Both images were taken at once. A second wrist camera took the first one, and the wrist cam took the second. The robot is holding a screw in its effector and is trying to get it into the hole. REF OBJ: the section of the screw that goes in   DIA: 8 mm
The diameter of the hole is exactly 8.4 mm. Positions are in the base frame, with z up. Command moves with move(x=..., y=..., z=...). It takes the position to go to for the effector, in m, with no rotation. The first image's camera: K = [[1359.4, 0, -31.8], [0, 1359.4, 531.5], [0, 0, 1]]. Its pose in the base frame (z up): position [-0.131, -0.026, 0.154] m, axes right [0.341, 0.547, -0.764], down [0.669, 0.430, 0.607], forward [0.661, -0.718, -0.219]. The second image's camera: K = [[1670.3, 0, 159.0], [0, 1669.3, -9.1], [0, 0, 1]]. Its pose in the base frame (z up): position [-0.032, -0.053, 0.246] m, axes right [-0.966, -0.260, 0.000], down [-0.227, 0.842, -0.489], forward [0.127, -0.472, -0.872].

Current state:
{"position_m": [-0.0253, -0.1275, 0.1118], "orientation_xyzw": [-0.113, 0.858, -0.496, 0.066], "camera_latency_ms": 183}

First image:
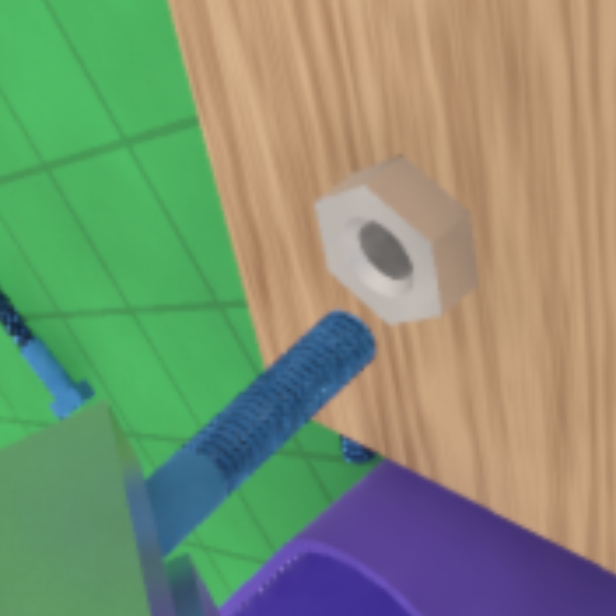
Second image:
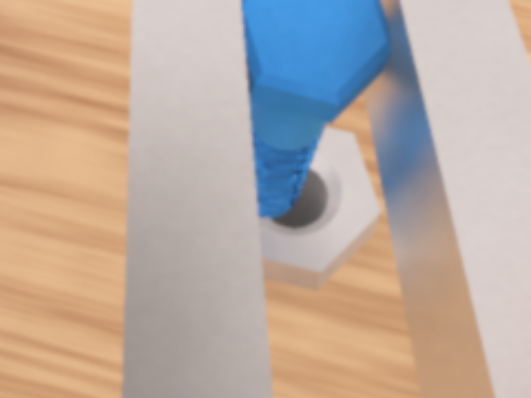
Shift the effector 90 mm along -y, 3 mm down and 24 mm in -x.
move(x=-0.0493, y=-0.2175, z=0.1088)

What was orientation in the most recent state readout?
[-0.113, 0.858, -0.496, 0.066]

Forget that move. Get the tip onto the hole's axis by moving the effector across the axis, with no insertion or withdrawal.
move(x=-0.0283, y=-0.1320, z=0.1118)
